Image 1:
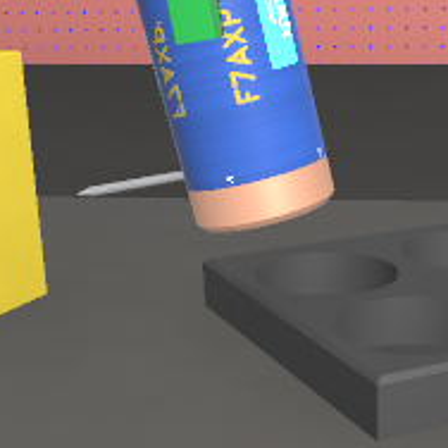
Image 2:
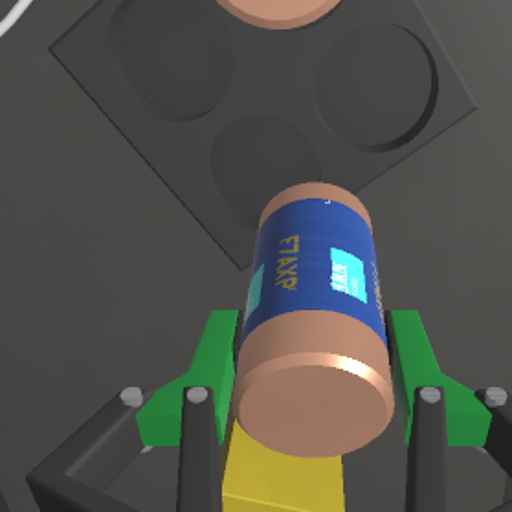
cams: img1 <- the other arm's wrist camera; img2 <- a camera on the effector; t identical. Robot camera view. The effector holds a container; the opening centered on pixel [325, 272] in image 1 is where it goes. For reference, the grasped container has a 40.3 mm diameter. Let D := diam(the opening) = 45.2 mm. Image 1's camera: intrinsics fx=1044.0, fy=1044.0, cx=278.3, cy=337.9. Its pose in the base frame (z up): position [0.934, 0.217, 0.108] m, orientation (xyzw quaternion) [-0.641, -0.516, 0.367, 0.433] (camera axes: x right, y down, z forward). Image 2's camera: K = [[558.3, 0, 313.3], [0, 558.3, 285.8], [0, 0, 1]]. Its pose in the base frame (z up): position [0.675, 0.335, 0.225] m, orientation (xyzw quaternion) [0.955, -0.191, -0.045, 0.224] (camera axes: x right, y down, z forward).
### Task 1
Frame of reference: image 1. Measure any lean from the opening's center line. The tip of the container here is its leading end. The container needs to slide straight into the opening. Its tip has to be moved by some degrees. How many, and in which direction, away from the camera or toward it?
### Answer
3 degrees, away from the camera.

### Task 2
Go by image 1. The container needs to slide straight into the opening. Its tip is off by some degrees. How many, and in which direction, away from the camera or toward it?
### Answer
3 degrees, toward the camera.

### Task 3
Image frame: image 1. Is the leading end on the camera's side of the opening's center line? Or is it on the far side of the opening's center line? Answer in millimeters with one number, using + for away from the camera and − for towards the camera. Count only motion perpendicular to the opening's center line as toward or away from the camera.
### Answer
-17.4

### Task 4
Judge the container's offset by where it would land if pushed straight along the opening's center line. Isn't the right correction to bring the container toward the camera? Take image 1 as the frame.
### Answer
No

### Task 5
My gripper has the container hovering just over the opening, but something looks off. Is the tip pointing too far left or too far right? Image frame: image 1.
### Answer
Too far right.

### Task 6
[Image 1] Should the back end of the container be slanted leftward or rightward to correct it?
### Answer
It should be slanted rightward.
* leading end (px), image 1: (267, 212)
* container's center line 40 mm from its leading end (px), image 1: (231, 72)
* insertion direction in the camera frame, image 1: [0.02, 0.93, 0.36]
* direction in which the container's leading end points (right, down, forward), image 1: [0.24, 0.92, 0.30]
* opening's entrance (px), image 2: (262, 175)
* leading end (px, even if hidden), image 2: (315, 229)
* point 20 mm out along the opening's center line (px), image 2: (258, 190)
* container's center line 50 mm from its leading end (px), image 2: (314, 324)
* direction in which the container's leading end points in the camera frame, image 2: [0.01, -0.63, 0.77]
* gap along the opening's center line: 23.6 mm
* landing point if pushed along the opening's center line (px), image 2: (315, 208)
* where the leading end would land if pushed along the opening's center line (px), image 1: (269, 291)
